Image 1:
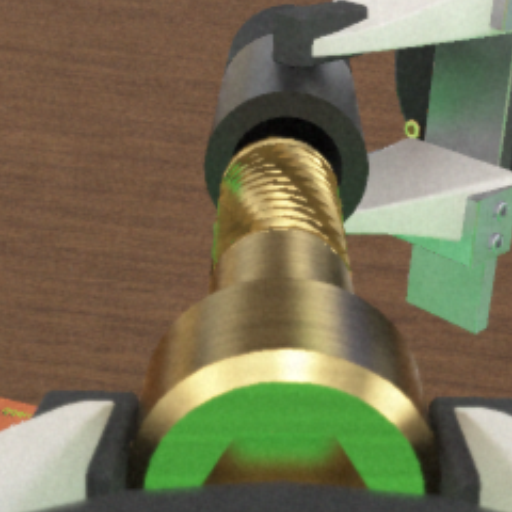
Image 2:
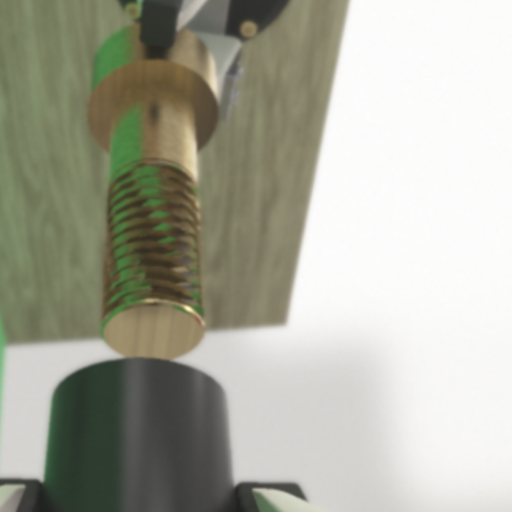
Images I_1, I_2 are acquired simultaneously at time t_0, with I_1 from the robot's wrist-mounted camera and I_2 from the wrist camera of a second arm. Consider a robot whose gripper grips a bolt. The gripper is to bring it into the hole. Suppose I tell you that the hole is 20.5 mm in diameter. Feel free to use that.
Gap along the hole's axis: 16 mm
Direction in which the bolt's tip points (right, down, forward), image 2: [-0.02, 0.81, -0.58]

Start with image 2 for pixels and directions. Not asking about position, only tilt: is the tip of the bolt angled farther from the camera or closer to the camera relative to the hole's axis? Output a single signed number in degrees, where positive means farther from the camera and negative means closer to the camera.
1
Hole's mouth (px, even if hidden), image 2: (139, 406)
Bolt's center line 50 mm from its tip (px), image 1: (281, 345)

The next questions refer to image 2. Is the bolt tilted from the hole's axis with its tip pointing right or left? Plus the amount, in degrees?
0 degrees
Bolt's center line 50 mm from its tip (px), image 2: (152, 152)
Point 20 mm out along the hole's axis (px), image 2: (140, 313)
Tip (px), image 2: (152, 335)
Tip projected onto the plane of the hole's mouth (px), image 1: (280, 158)

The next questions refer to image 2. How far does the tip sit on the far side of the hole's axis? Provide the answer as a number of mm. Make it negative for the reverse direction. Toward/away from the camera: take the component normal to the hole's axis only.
1

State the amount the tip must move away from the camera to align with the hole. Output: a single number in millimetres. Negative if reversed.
-1
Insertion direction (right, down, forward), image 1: [0.02, -0.36, 0.93]
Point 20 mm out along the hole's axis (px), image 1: (285, 213)
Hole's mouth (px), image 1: (286, 170)
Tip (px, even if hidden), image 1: (279, 191)
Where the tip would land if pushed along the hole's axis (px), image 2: (152, 410)
